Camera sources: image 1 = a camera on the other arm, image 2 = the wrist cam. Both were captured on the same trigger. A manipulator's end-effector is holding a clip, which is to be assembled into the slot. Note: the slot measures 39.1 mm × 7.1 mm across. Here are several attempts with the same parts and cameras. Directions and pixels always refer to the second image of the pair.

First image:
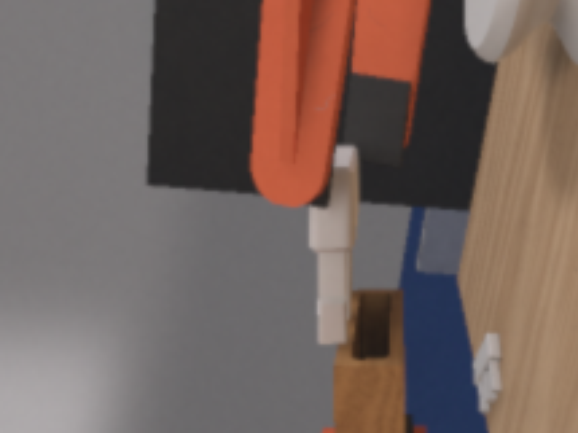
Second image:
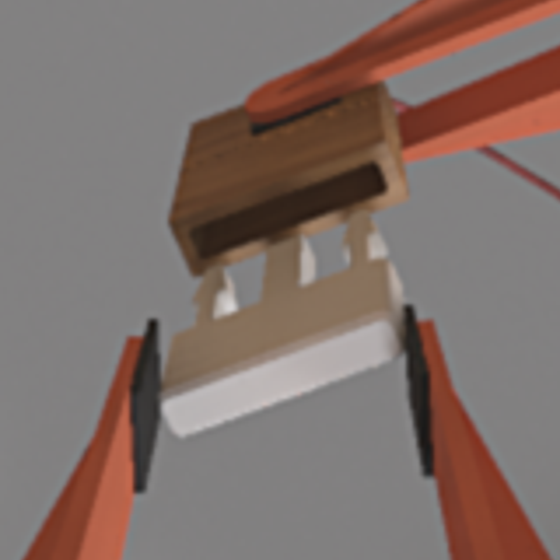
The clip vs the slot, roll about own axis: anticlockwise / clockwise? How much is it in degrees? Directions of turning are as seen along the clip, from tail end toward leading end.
Anticlockwise, 2°

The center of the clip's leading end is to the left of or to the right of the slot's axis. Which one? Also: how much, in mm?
Right, 1 mm

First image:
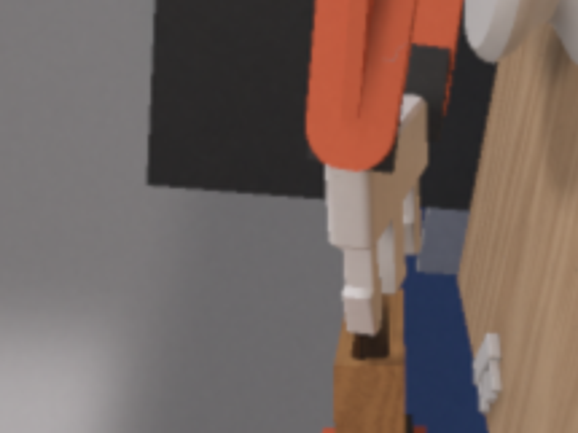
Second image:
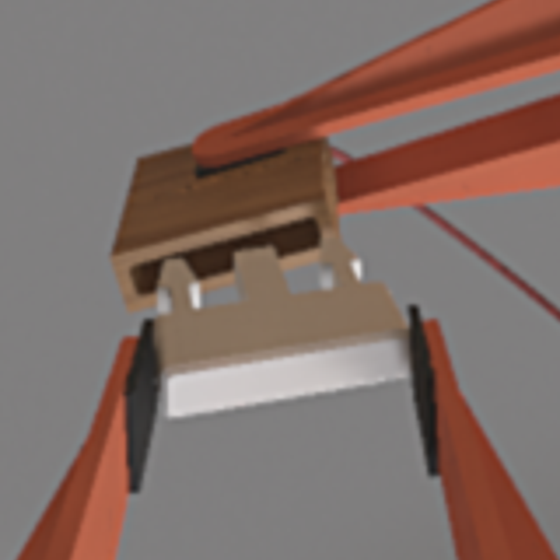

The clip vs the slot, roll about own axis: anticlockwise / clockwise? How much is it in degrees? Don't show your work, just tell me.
Clockwise, 16°

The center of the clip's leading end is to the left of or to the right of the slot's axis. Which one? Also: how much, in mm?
Right, 5 mm

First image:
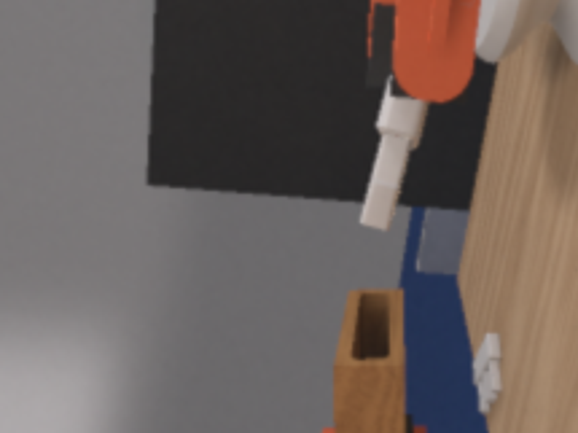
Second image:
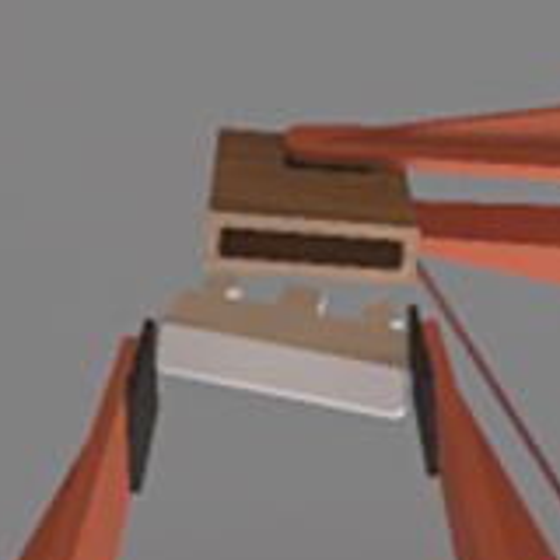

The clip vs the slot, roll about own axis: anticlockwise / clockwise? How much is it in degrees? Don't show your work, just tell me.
Clockwise, 2°

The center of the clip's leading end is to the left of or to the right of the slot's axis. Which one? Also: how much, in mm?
Left, 2 mm
